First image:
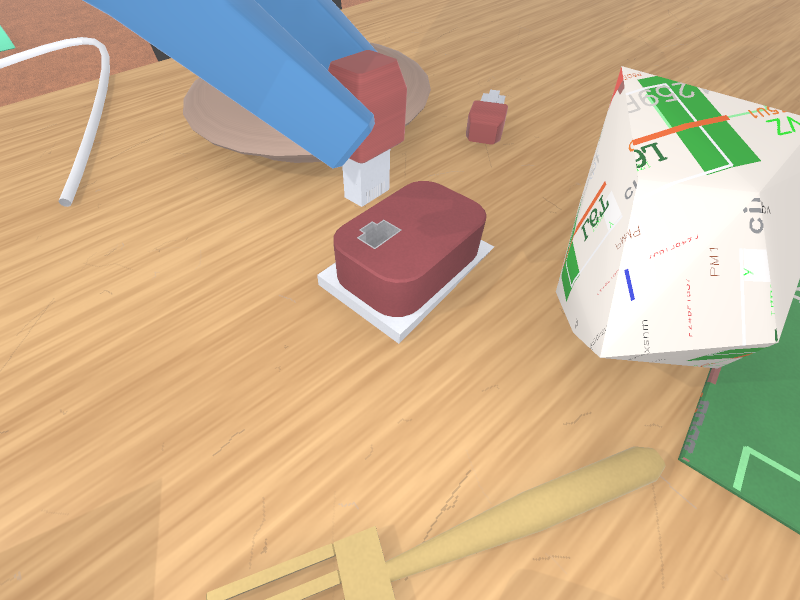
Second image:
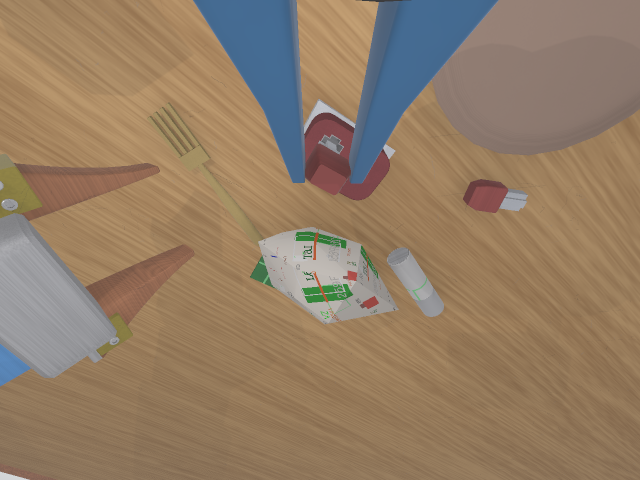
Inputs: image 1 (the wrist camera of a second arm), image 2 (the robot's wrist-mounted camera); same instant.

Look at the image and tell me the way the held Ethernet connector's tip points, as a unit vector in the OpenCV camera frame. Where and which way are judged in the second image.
[0.00, -0.60, 0.80]
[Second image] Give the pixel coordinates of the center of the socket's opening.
[330, 146]
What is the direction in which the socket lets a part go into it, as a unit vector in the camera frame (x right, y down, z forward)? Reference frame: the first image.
[-0.04, 0.66, 0.75]
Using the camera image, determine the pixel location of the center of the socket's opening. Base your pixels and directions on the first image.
[379, 233]
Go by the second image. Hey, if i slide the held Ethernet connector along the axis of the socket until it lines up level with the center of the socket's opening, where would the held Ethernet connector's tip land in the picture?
[325, 141]
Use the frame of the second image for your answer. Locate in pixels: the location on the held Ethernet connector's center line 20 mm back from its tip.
[327, 167]
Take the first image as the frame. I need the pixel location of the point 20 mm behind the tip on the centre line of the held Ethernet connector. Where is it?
[365, 125]
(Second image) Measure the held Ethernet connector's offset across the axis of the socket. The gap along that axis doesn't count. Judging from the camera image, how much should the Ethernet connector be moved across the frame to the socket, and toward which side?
3 mm toward the right
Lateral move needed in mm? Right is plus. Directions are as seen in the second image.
3 mm
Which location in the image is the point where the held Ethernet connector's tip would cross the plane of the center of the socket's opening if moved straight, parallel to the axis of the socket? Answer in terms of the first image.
[368, 238]
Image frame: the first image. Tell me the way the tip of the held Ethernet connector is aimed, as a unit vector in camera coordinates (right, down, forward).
[-0.04, 0.66, 0.75]
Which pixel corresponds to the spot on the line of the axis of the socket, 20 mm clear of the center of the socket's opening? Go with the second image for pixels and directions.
[332, 160]
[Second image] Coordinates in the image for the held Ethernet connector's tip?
[326, 151]
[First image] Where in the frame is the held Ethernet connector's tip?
[367, 194]
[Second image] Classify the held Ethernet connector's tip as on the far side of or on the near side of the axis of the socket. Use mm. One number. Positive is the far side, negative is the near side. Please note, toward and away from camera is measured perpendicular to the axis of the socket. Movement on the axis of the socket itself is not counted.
-3
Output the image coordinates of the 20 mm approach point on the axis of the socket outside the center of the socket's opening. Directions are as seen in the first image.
[379, 179]
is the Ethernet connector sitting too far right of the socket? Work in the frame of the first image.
no
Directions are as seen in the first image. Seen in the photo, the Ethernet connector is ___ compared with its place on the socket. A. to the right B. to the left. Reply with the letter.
B
